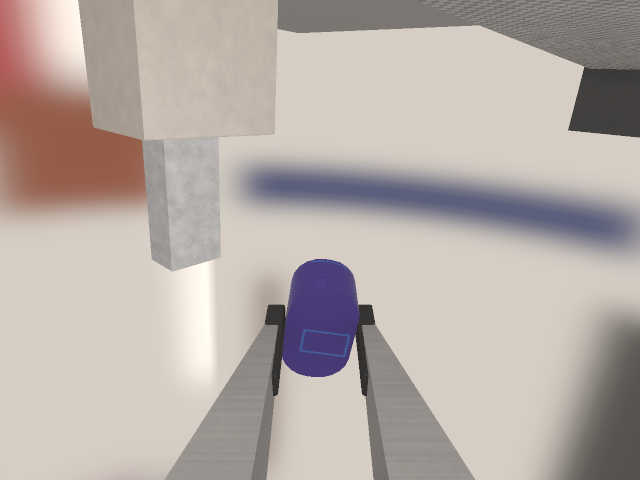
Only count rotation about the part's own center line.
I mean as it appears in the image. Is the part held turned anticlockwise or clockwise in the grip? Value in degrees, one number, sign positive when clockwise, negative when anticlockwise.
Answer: 10
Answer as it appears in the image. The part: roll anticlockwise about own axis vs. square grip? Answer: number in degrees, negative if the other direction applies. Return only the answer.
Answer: -10
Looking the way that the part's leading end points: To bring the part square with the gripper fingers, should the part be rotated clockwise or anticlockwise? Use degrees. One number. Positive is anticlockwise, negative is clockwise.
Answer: 10
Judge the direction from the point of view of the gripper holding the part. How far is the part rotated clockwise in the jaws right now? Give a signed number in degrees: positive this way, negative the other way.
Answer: 10
